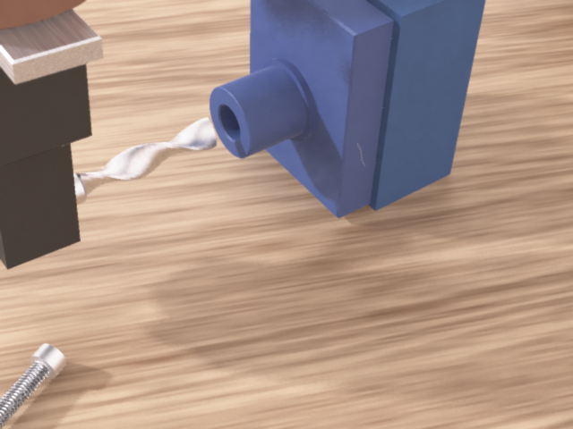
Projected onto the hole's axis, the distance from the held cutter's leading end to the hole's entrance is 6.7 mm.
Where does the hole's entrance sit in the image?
(229, 123)

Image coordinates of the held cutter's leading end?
(211, 132)

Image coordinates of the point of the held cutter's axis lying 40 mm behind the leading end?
(101, 177)

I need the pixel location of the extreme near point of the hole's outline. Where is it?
(236, 120)

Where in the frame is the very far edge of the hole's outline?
(221, 126)

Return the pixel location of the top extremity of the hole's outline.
(221, 105)

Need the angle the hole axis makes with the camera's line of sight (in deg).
65°

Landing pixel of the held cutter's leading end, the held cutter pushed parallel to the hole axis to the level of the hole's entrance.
(228, 125)

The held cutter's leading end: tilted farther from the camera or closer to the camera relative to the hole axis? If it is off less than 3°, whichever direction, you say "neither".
neither

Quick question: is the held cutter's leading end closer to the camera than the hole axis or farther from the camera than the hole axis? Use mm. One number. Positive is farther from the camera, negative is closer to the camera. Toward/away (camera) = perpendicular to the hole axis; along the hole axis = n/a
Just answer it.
0.8

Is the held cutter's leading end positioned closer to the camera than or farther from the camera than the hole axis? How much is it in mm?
Farther, 0.8 mm
